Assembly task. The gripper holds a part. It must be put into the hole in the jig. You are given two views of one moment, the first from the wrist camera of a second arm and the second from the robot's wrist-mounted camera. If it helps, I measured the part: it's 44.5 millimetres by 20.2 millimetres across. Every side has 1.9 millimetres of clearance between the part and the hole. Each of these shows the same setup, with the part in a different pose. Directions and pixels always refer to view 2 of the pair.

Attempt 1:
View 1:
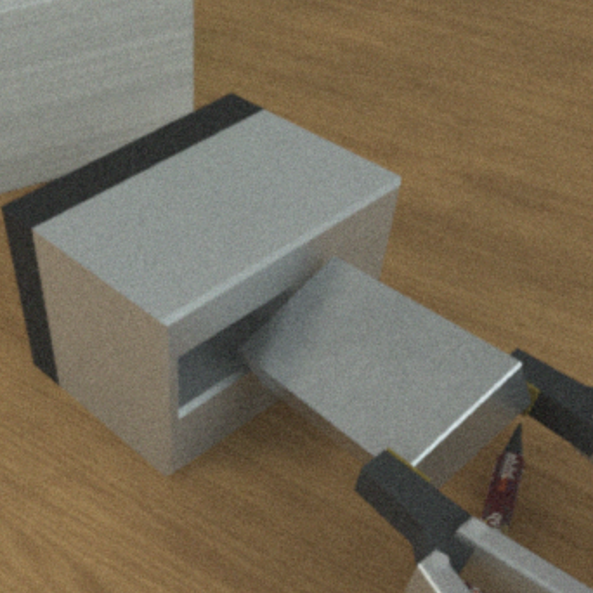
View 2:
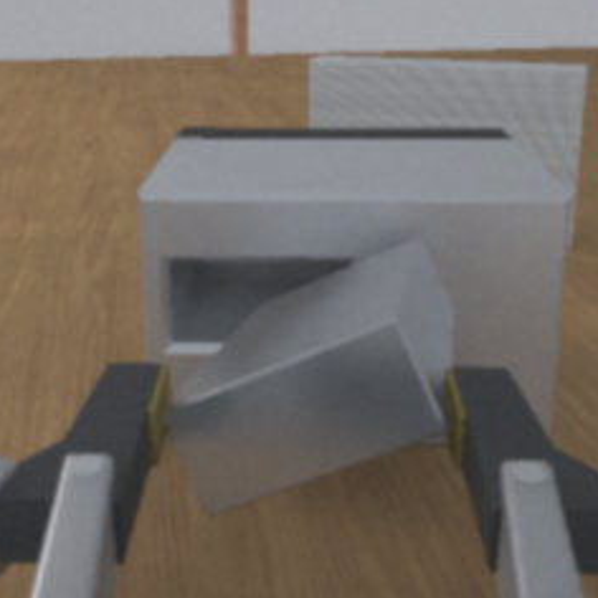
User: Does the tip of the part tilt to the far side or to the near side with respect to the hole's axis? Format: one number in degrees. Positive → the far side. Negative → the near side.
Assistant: 9.3

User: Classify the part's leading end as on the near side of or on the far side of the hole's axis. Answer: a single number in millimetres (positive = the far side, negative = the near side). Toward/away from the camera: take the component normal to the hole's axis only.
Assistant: -2

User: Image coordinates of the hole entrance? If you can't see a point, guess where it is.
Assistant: (260, 306)

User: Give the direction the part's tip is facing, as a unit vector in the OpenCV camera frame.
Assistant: [0.21, -0.11, 0.97]

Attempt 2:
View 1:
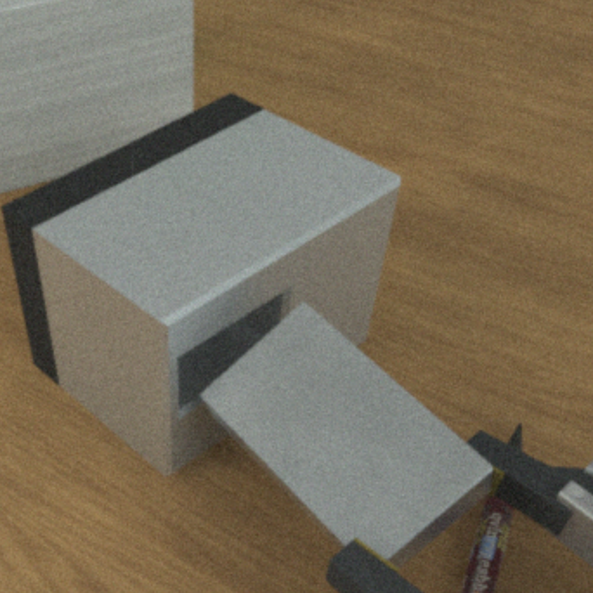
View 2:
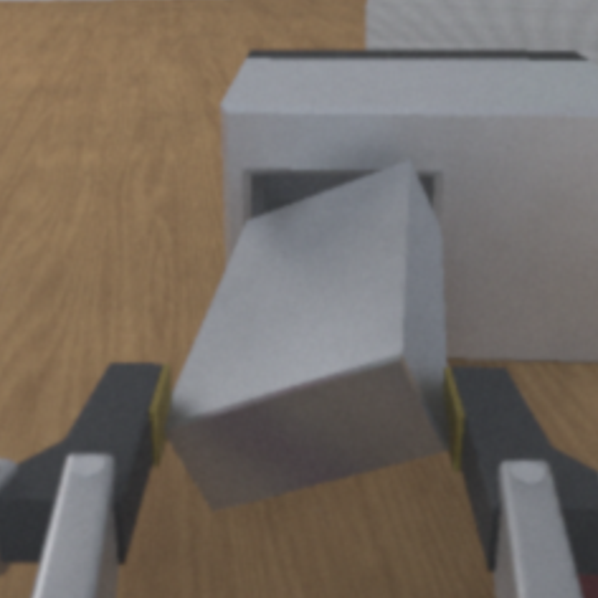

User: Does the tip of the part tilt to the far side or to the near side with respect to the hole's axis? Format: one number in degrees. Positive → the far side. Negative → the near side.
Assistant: -5.1

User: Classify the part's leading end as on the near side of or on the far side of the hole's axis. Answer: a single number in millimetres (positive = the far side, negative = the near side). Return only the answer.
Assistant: -3

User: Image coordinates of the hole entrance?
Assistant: (341, 220)

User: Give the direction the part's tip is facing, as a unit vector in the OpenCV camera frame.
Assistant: [0.15, -0.41, 0.90]

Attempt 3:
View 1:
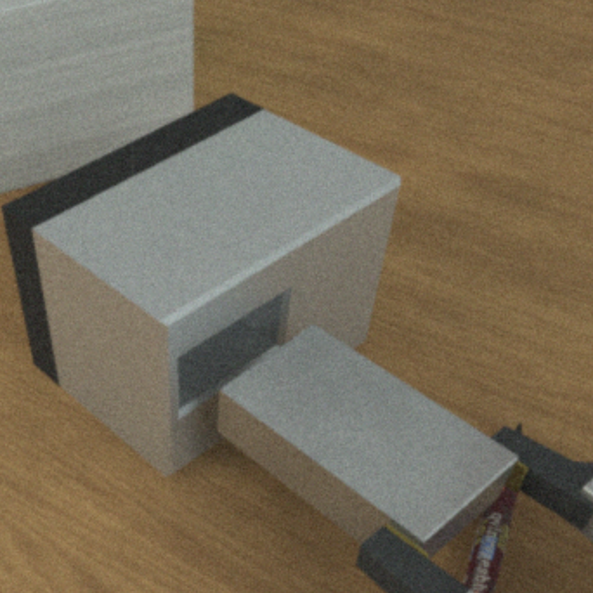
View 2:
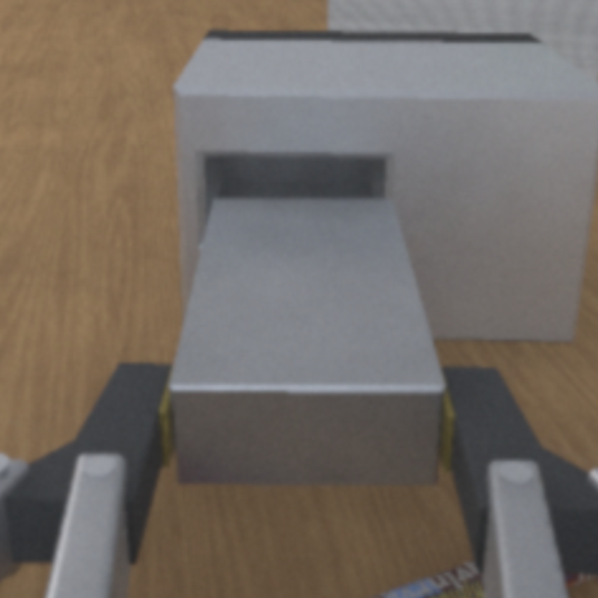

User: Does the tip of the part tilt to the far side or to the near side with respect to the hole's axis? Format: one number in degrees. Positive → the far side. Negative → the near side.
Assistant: -1.2

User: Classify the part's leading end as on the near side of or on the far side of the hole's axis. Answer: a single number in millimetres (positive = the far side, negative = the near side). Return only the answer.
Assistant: 4

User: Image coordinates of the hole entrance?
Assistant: (294, 202)

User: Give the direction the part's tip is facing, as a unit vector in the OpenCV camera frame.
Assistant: [0.02, -0.37, 0.93]
